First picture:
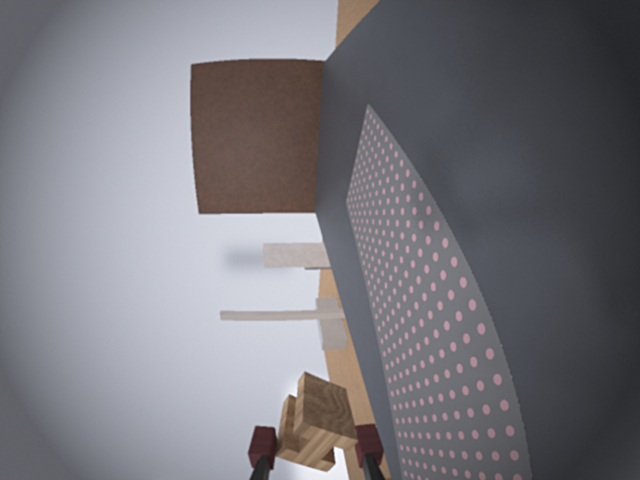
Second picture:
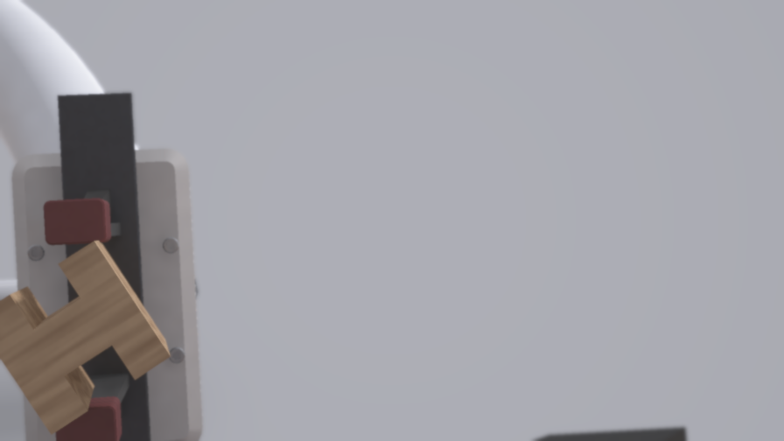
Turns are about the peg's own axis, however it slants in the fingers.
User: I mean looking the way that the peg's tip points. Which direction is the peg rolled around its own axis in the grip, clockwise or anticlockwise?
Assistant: clockwise
